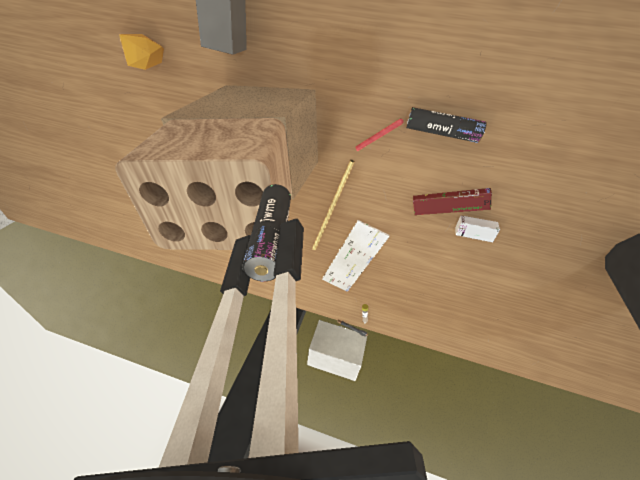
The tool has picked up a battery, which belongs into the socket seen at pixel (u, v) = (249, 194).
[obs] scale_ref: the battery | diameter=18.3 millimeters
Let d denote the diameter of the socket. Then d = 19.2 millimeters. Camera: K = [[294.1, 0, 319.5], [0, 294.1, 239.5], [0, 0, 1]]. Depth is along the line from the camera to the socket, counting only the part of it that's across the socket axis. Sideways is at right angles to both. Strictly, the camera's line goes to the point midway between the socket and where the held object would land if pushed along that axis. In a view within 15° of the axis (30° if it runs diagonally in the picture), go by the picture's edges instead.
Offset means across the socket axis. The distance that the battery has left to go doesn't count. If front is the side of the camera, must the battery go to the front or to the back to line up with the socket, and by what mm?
To the back, 7.9 mm.
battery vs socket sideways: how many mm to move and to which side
16.7 mm, left
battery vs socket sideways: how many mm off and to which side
16.7 mm, right
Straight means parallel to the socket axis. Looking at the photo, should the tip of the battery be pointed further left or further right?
It should be pointed further right.
